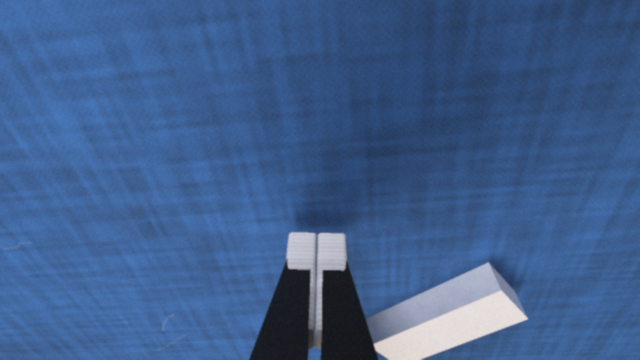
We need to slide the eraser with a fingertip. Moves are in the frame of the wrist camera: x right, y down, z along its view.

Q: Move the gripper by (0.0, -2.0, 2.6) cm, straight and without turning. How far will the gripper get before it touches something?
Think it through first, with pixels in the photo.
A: Path of the gripper's tip: (317, 243) to (318, 184)
Height above the table: 0.8 cm to -2.4 cm
After 0.9 cm, a finger hits the table at (342, 216).
Answer: About 0.9 cm
